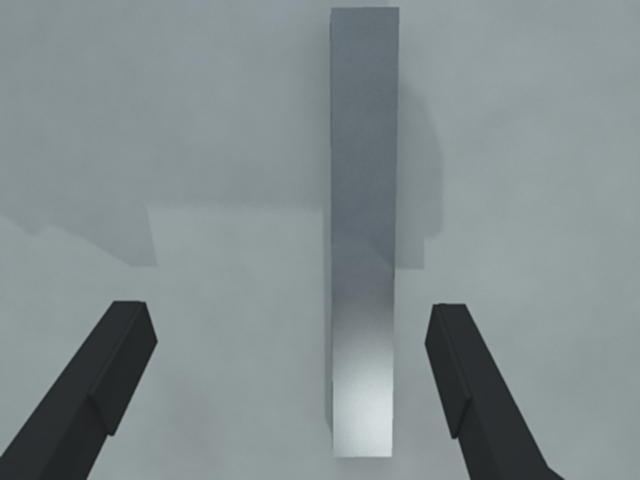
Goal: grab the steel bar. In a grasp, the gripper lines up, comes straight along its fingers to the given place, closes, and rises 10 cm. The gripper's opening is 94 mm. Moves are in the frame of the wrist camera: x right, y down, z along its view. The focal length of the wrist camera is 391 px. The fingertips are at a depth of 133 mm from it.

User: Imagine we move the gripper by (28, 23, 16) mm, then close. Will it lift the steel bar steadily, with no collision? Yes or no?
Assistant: No

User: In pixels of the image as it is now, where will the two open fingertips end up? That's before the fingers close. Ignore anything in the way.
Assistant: (243, 374) and (489, 376)
